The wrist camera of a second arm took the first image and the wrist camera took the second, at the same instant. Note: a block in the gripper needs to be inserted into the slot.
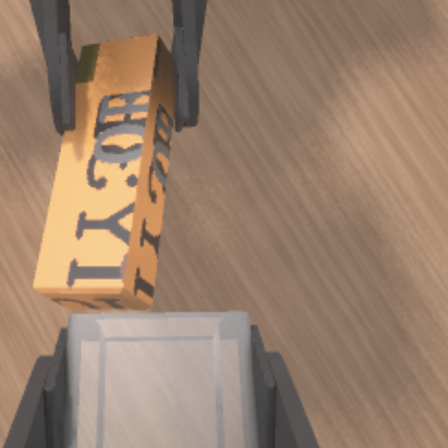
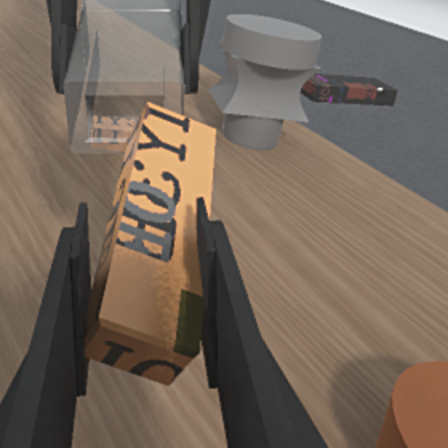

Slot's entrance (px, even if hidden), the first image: x=159, y=327
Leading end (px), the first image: x=92, y=301
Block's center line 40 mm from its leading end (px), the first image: x=127, y=83
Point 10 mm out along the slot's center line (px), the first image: x=158, y=263
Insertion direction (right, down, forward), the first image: [0.01, 0.88, -0.48]
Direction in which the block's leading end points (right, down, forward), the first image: [-0.11, 0.87, -0.48]
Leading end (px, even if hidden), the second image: x=172, y=130
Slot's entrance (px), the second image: x=125, y=119
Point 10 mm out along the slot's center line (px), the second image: x=122, y=153
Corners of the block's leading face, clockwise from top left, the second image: x=150, y=103, x=211, y=127, x=193, y=155, x=134, y=132
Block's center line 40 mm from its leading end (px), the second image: x=142, y=312
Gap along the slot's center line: 4.0 mm
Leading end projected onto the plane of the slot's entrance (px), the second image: x=172, y=117
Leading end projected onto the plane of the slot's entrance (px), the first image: x=91, y=328
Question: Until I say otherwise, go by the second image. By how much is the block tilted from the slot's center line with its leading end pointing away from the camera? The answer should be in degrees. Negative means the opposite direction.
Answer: -1
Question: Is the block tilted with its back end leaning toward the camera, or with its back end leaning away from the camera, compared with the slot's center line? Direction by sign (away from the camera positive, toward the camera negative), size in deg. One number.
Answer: 1
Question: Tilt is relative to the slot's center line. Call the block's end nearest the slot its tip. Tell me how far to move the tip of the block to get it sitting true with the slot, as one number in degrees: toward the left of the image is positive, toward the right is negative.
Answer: 7°
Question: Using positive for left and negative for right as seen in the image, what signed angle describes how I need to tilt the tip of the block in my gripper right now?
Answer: 7°
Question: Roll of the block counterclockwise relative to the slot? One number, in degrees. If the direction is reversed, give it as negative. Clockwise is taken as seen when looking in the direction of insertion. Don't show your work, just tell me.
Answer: -22
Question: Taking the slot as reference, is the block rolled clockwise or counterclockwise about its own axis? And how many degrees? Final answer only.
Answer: Clockwise, 22 deg
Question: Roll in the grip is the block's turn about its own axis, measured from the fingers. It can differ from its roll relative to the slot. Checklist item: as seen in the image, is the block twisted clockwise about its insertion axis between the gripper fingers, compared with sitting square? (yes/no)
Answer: Yes
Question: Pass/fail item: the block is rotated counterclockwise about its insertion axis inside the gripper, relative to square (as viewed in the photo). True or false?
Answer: False
